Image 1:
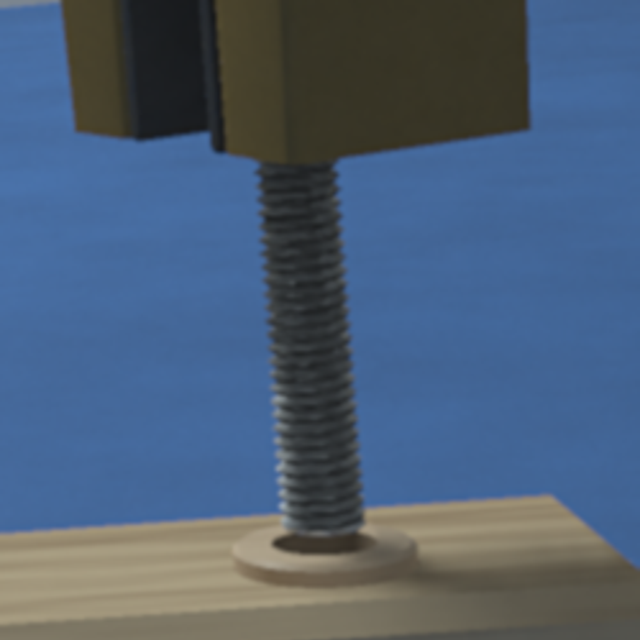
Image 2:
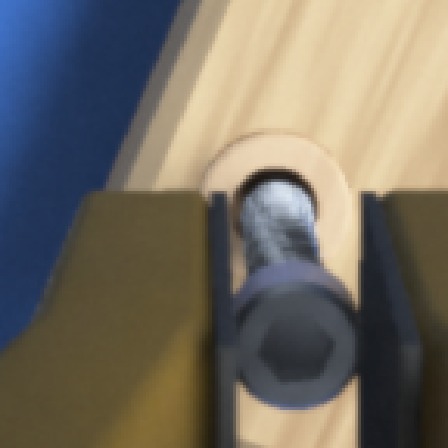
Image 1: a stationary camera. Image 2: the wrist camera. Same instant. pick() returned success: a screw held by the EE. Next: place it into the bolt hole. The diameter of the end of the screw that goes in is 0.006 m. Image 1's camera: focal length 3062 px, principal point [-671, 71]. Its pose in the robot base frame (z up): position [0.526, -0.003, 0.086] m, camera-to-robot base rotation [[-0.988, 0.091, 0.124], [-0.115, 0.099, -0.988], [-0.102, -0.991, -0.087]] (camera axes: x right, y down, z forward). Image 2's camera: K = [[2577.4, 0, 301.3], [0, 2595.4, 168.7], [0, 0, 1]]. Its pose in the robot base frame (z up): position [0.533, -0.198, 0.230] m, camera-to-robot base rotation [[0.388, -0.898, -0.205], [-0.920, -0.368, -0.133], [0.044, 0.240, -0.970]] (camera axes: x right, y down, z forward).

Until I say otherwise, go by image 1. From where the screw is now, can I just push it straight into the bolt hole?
Yes. It's lined up and straight, so guide it straight in.
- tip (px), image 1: [323, 526]
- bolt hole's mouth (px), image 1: [323, 542]
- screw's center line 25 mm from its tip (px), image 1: [297, 182]
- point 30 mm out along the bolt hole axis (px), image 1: [292, 128]
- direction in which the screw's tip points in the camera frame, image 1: [0.10, 0.99, 0.08]
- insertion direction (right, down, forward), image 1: [0.10, 0.99, 0.09]
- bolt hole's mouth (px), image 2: [274, 210]
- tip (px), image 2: [276, 215]
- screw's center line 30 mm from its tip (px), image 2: [293, 327]
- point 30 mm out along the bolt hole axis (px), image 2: [289, 320]
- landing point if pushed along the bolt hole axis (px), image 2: [276, 212]
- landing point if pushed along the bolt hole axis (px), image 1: [325, 541]
